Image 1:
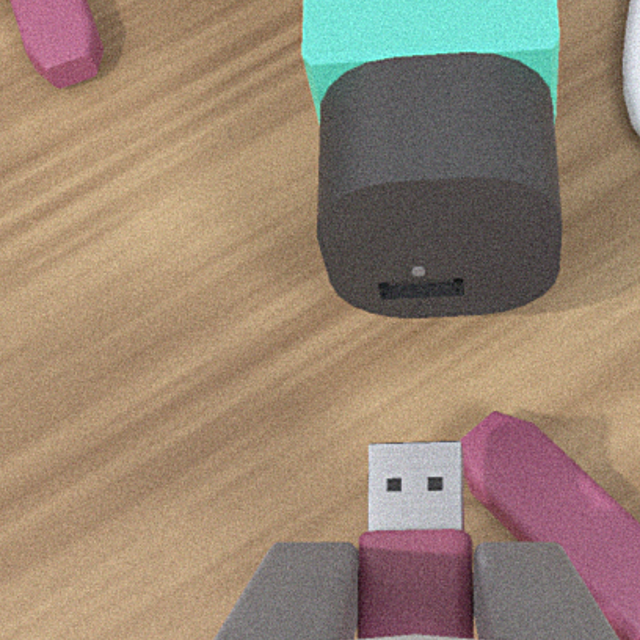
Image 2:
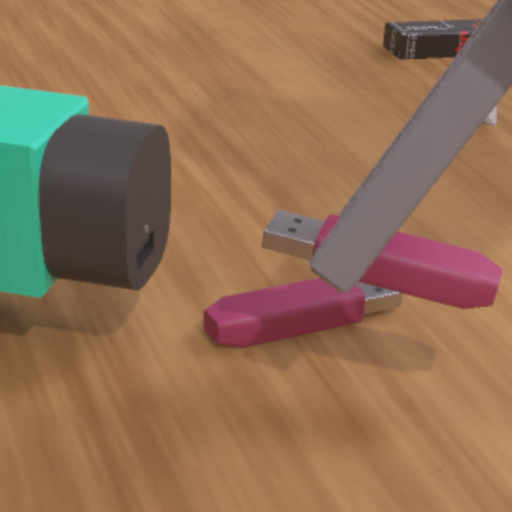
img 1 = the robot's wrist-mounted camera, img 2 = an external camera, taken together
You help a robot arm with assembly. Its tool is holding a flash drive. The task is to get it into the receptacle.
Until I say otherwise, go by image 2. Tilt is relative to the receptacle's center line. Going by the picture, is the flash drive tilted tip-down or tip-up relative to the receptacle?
tip-up
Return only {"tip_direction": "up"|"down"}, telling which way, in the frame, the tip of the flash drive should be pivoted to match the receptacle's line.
{"tip_direction": "down"}
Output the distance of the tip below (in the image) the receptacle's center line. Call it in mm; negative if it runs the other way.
-9.0
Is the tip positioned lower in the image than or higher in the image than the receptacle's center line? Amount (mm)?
higher, 9.0 mm
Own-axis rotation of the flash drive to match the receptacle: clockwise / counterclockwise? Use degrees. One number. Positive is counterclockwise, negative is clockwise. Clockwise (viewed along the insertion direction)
-1
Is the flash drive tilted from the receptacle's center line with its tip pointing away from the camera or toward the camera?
toward
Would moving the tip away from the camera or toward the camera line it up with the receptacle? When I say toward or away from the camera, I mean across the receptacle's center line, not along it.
away
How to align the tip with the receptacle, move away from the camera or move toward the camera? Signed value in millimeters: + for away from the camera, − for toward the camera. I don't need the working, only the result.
+4.7
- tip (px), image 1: [416, 446]
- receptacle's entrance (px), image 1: [421, 289]
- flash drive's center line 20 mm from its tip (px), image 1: [416, 599]
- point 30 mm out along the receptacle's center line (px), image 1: [424, 476]
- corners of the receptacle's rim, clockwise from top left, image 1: [377, 282], [463, 277], [464, 295], [381, 300]
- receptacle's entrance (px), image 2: [145, 249]
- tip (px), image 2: [269, 228]
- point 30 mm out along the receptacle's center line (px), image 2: [269, 268]
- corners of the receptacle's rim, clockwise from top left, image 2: [153, 229], [153, 248], [137, 271], [136, 251]
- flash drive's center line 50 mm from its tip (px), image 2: [484, 283]
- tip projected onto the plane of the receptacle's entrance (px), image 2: [144, 210]
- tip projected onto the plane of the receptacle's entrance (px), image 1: [413, 252]
